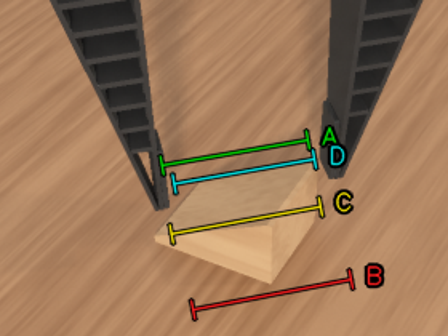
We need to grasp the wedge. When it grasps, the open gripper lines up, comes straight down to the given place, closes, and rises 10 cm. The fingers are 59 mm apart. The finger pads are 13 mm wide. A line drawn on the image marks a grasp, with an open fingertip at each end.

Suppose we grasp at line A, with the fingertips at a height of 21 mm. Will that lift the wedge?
No.
